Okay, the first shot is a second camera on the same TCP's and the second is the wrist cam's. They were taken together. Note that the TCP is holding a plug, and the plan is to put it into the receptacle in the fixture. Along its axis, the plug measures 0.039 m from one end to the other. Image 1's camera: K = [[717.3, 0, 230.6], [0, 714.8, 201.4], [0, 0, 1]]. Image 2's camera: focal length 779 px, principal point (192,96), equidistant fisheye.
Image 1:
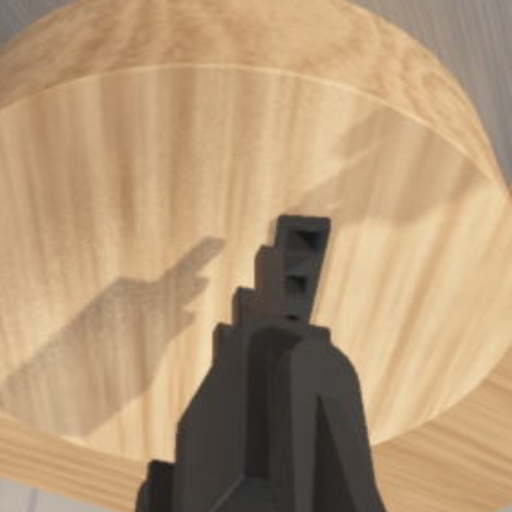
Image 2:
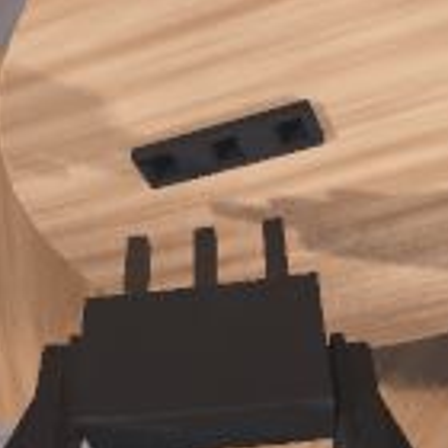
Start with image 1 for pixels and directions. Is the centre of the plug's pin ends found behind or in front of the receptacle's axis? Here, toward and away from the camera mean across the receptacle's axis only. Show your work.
Image 1: leading end at (244,293), receptacle at (293,287)
Image 2: leading end at (205,234), receptacle at (225,152)
Let g be the gap along the axis, d the offset away from image 1's camera, and s the offset to the right in image 1
s ≈ -8.8 mm
In image 1 it looks 0.7 mm out along the axis: 0.77 g + 0.64 d + 0.03 s = 0.7
In image 2 it looks 14.6 mm out along the axis: 0.71 g - 0.37 d - 0.6 s = 14.6
Solving: g = 8.6 mm, d = -8.8 mm
Final answer: in front
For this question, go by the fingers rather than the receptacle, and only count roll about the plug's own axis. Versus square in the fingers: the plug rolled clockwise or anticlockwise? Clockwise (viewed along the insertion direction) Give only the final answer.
anticlockwise
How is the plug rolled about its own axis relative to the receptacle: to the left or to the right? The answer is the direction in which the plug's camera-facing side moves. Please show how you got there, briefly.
Across its leading end, its midline runs from (234,291) to (254,295)
Matched to the receptacle, that would run from (234,292) to (255,293)
So it's rolled about 14° to the right
Final answer: right
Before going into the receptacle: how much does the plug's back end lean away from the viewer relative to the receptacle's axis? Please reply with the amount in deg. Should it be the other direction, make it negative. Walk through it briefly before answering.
Leading end at (244,293)
30 mm back along its center line: (245,463)
If it were straight, that would be at (243,455)
The difference has a component of 8.4 px away from the viewer
At about 3.35 px/mm, that's 8.4 / 3.35 = 2.5 mm
Its back end leans asin(2.5 / 30) = 5° that way, so its leading end points toward the viewer
Final answer: +5
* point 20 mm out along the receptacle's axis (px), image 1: (298,377)
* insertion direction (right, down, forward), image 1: [0.02, -0.68, 0.73]
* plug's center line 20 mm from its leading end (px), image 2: (206,326)
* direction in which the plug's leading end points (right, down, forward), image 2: [0.01, -0.61, 0.79]
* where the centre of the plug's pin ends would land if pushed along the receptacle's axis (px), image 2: (208,198)
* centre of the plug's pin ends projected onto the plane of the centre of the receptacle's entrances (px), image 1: (245,256)
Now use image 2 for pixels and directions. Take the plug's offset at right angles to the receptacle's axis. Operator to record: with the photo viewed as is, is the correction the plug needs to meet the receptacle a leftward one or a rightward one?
Rightward
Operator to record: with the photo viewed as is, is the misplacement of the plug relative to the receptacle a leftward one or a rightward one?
Leftward
